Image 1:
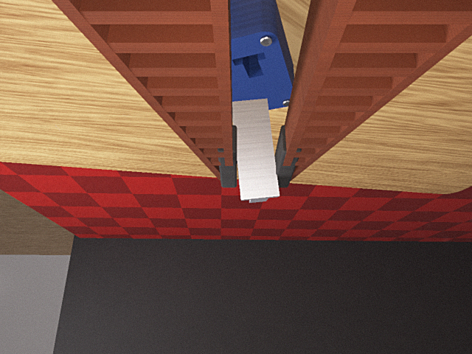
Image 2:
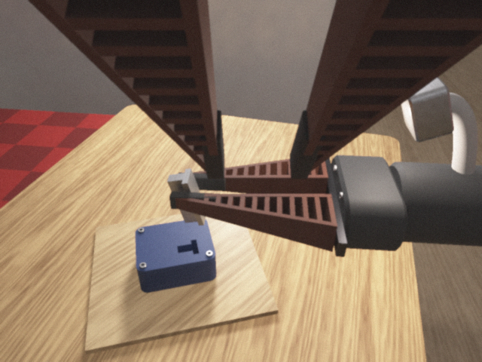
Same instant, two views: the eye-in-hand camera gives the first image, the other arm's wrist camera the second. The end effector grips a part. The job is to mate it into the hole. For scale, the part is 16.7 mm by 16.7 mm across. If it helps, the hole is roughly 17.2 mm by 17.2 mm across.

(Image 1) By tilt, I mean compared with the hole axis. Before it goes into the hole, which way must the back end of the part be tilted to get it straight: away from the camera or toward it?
The back end must be tilted 12.3° toward the camera.
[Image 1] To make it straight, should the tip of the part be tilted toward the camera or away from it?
The tip should be tilted 12.3° away from the camera.
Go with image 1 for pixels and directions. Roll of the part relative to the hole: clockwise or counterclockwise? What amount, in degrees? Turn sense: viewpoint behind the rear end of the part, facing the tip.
Clockwise, 18.4 degrees
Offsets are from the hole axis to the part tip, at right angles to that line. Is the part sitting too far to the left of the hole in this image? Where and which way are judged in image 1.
Yes
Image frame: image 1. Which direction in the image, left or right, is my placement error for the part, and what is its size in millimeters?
Left, 2 mm
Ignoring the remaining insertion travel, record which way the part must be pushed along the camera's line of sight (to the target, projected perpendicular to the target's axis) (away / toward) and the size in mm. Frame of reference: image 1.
Away, 9 mm
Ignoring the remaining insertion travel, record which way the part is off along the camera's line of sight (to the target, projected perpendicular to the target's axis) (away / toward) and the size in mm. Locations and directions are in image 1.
Toward, 9 mm
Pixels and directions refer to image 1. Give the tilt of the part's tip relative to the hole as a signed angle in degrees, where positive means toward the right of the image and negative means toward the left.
-5.3°
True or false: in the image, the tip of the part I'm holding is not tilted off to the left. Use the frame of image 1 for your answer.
False
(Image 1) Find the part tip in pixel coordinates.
[248, 107]
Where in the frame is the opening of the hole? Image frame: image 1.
[252, 66]
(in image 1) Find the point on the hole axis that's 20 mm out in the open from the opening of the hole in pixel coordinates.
[252, 97]
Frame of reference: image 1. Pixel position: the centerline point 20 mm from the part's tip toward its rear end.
[253, 147]
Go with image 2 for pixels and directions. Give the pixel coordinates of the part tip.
[195, 218]
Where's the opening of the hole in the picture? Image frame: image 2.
[187, 247]
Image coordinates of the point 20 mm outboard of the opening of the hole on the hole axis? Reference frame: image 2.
[185, 230]
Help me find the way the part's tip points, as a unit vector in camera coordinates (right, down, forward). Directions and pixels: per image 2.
[0.22, 0.76, 0.61]
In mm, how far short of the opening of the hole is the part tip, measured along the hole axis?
31 mm
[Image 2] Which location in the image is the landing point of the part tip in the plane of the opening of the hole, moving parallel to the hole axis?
[198, 246]
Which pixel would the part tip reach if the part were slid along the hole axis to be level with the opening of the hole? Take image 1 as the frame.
[247, 55]
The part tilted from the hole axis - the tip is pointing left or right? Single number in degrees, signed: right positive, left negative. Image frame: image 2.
13.0
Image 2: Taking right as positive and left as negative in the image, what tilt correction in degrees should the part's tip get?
-13.0°
